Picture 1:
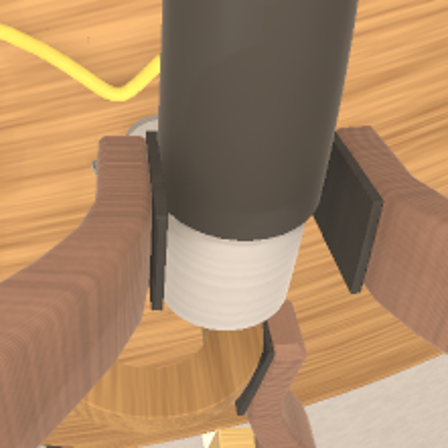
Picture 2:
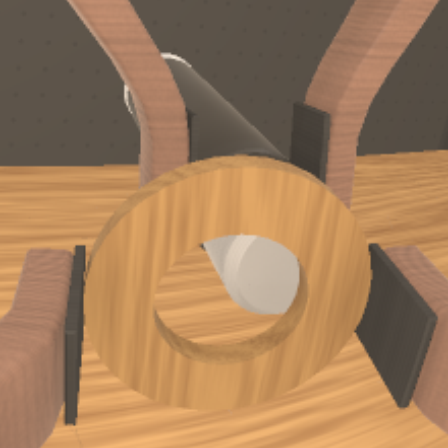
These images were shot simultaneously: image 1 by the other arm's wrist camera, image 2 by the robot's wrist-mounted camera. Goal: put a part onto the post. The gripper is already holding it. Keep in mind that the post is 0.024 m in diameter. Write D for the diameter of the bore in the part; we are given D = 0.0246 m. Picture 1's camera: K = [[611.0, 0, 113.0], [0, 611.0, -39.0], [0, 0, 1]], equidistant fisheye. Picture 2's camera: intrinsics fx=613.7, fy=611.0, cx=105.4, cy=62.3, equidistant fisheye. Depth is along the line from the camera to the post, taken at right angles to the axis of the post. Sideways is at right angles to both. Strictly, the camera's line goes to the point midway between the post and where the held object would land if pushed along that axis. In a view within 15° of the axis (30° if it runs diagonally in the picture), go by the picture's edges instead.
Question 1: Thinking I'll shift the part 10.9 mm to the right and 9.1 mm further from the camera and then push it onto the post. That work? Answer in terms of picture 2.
Not yet. Tilt the part's rear end 5 degrees to the right and 5 degrees further from the camera, pivoting on its leading end. Then make that move, and push it straight on.
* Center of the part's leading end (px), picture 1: (144, 317)
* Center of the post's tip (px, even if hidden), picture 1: (222, 286)
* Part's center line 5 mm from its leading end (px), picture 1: (141, 332)
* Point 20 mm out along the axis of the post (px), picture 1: (211, 346)
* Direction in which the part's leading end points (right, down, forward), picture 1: [0.12, -0.95, -0.29]
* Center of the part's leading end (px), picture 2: (226, 286)
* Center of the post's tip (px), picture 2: (290, 266)
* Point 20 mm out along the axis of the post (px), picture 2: (336, 331)
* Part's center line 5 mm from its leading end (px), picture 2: (231, 302)
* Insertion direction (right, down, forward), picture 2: [-0.10, -0.22, 0.97]
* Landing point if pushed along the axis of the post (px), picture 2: (216, 265)
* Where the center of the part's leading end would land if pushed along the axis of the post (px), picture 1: (146, 296)
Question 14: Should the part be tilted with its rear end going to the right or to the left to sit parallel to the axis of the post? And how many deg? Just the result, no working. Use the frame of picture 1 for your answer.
Right, 6 degrees
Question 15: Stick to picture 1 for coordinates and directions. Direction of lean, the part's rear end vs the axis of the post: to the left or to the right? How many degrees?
Left, 6 degrees
